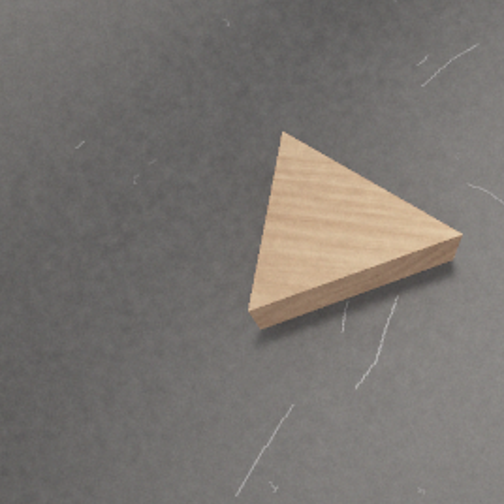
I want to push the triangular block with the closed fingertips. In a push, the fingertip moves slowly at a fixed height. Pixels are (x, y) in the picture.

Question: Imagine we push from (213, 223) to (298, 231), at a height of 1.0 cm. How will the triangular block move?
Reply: It slides along with almost no turn.

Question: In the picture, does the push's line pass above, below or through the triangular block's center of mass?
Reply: Through it

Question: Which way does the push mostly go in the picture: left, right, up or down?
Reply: right
